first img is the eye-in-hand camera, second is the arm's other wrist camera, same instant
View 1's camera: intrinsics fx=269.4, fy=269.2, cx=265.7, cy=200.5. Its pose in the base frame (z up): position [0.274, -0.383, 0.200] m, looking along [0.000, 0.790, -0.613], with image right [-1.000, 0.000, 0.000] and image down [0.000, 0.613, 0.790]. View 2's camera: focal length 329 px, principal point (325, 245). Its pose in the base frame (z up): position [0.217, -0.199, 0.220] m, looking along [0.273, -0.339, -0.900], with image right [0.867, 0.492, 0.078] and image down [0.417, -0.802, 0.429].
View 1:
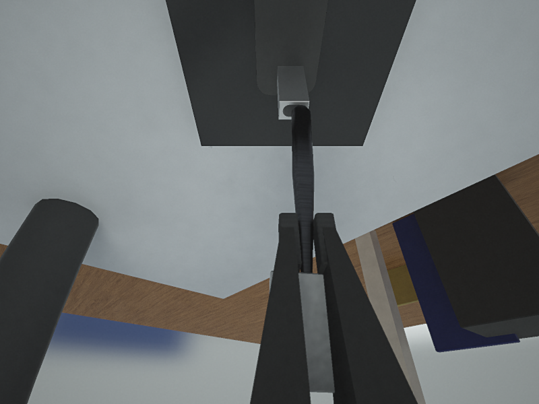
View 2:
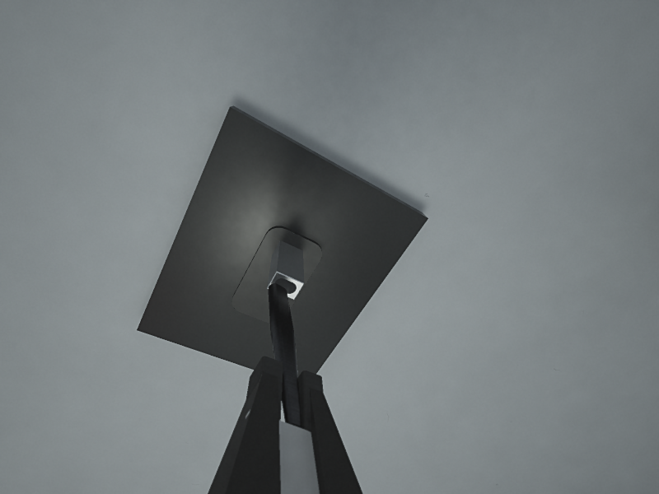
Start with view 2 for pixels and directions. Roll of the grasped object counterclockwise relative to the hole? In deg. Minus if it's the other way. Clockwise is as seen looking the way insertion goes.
-6
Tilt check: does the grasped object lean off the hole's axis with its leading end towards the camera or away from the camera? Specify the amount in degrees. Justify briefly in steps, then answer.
If it were straight, the grasped object would be seen about 33° from end-on
It's seen about 25° from end-on
Its back end leans 33 - 25 = 8° towards the camera, so its leading end points away from the camera
=> away, 8 degrees
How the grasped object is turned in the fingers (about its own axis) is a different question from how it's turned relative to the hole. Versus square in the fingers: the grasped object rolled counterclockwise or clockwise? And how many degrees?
clockwise, 6 degrees
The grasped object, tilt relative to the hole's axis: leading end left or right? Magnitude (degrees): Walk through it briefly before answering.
Leading end at (277, 287)
50 mm back along its center line: (283, 338)
If it were straight, that would be at (270, 351)
The difference has a component of 11.4 px right
At about 2.4 px/mm, that's 11.4 / 2.4 = 4.8 mm
Its back end leans asin(4.8 / 50) = 6° that way, so its leading end points left
=> left, 6 degrees
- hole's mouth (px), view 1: (293, 110)
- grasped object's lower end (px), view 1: (300, 107)
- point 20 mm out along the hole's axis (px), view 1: (295, 132)
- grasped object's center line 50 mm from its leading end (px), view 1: (303, 180)
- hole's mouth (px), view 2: (285, 286)
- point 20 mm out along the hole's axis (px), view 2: (284, 307)
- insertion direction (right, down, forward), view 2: [-0.08, -0.43, 0.90]
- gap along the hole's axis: 0.5 mm
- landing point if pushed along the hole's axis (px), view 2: (277, 286)
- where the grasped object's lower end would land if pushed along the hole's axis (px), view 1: (300, 107)
